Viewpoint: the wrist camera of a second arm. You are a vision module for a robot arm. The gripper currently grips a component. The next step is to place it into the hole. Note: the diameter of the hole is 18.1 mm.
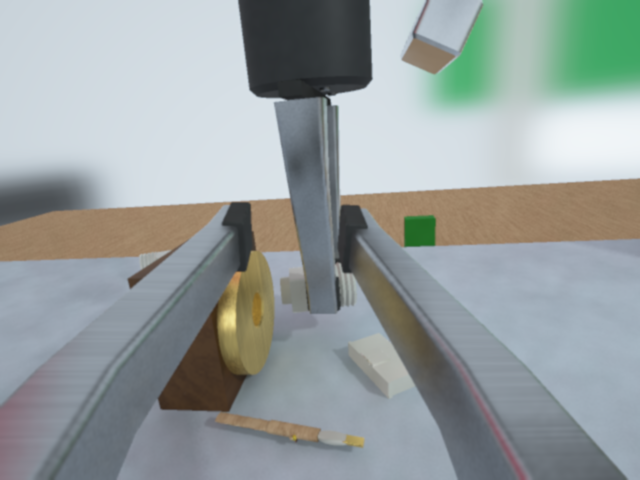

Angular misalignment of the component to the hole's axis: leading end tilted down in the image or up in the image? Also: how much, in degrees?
5 degrees down

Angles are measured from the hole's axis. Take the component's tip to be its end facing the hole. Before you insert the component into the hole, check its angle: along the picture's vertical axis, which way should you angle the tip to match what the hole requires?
Up

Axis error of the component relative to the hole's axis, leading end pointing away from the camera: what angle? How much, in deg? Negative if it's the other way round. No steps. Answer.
-12

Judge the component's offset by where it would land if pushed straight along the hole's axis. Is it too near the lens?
No
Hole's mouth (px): [258, 309]
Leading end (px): [281, 291]
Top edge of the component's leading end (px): [280, 278]
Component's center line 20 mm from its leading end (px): [314, 287]
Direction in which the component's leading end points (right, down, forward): [-0.99, 0.10, -0.07]
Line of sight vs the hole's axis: 72 degrees
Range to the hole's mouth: 20.5 cm

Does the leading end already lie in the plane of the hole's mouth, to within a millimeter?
No
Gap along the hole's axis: 7.2 mm
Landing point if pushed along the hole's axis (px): [269, 291]
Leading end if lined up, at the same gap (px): [271, 309]
